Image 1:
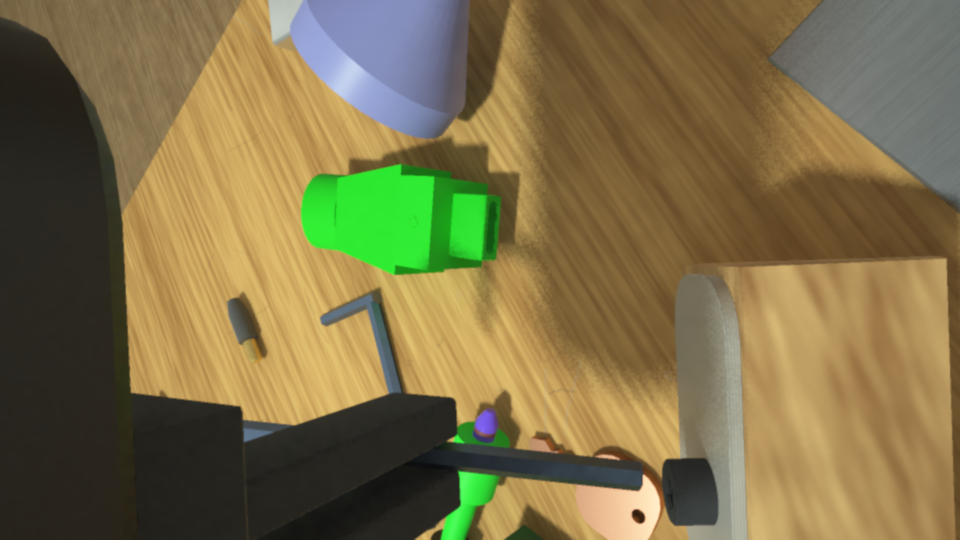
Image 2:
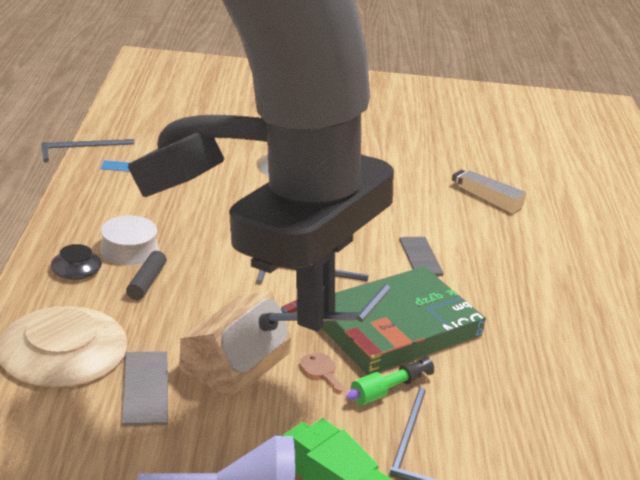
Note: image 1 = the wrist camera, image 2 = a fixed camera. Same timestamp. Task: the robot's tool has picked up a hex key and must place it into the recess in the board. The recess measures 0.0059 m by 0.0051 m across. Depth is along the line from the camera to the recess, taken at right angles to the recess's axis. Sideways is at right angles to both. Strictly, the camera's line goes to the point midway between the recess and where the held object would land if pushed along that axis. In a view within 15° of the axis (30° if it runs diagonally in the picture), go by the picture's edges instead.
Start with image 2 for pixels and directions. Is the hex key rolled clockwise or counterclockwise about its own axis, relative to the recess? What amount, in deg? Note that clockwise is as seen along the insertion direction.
11° counterclockwise
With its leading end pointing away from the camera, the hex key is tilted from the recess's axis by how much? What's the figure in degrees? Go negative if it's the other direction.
+5
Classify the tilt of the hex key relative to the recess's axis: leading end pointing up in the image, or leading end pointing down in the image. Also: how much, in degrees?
5° up
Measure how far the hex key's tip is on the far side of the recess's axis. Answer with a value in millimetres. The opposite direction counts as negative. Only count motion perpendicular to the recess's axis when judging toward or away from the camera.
-7
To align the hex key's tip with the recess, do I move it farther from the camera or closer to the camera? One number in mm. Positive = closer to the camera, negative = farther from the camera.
-7
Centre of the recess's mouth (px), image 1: (668, 491)
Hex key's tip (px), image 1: (641, 476)
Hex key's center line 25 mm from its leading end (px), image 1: (509, 462)
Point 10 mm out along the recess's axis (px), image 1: (617, 492)
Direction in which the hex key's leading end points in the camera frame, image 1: [0.99, 0.07, -0.11]
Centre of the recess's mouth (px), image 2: (272, 321)
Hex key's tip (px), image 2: (271, 317)
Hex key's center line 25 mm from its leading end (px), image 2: (297, 316)
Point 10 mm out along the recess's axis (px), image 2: (283, 319)
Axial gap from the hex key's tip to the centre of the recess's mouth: 6 mm
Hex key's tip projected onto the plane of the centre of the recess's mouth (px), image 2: (265, 318)
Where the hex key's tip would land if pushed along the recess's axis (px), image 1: (674, 476)
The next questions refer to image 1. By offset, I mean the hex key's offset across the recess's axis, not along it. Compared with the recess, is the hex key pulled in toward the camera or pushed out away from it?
Pulled in
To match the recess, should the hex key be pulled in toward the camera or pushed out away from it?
Pushed out
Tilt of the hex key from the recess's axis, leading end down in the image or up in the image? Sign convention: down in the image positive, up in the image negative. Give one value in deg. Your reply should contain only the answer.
+7
